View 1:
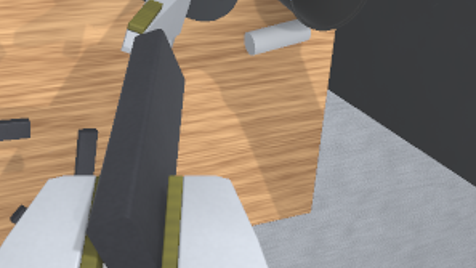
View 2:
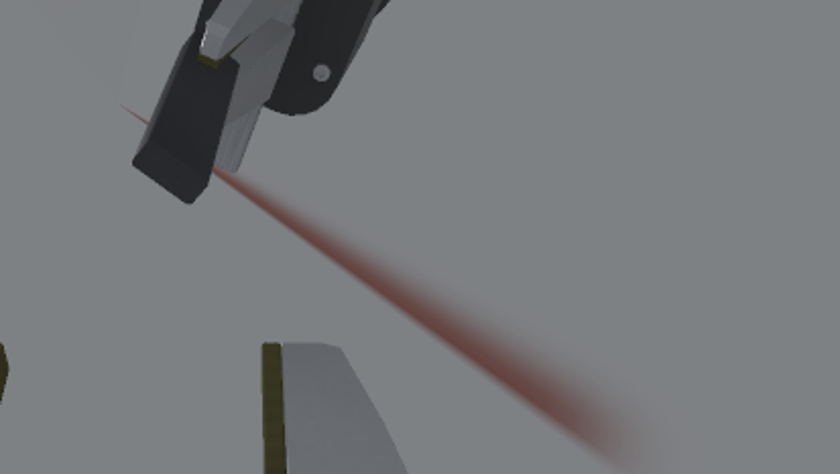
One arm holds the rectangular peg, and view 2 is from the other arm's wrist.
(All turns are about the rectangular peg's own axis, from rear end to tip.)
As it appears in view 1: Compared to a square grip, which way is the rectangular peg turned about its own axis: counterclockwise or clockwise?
counterclockwise

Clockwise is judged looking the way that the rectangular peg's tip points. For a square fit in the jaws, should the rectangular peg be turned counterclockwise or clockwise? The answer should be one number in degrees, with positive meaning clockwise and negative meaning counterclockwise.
19

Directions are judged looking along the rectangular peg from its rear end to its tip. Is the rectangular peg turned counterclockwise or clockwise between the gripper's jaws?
counterclockwise
